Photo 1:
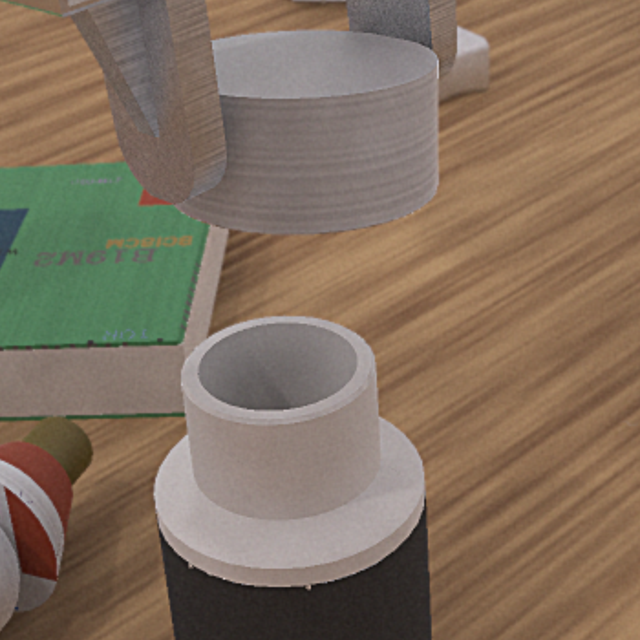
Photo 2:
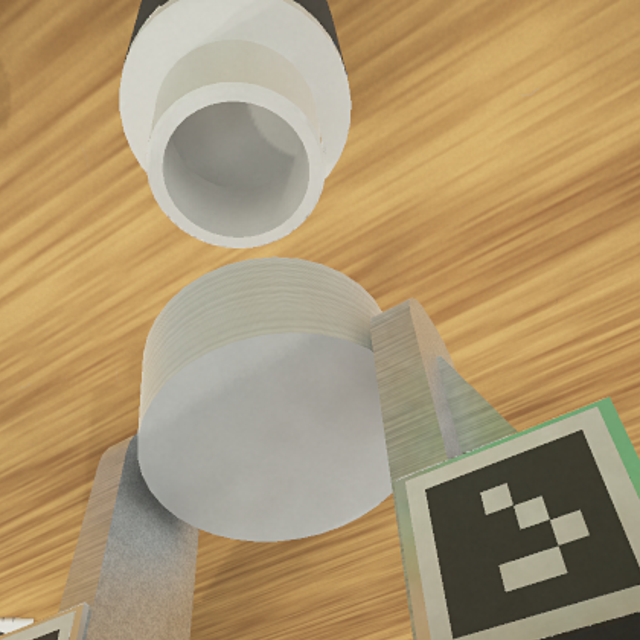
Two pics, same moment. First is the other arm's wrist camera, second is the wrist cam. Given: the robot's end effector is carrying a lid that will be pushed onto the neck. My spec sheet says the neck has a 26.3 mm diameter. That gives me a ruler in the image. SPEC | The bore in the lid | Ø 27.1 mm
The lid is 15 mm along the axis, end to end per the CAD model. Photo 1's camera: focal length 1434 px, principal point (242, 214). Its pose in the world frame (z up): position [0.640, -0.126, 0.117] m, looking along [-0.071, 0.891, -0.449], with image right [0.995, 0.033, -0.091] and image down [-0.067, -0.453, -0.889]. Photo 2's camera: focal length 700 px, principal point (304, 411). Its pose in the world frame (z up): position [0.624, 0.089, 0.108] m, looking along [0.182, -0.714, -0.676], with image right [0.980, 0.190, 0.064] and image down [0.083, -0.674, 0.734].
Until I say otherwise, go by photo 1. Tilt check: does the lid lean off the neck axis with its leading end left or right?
left
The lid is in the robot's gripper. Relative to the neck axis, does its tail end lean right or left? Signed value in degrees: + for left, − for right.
-3
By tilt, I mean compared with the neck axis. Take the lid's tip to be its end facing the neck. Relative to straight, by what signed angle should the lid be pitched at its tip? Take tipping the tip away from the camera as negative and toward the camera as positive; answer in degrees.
-7°
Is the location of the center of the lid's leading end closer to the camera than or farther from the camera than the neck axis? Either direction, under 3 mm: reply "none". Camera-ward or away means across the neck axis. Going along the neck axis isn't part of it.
closer
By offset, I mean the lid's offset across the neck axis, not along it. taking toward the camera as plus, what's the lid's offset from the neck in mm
+9.6 mm
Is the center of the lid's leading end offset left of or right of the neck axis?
right
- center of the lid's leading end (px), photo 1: (301, 188)
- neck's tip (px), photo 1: (277, 364)
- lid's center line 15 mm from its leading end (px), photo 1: (298, 64)
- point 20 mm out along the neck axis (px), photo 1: (264, 233)
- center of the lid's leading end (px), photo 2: (270, 367)
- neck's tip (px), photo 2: (236, 174)
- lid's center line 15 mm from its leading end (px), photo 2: (282, 448)
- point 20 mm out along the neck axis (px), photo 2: (236, 253)
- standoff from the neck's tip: 30.6 mm
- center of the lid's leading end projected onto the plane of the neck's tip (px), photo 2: (264, 233)
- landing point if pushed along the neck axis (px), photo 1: (319, 401)
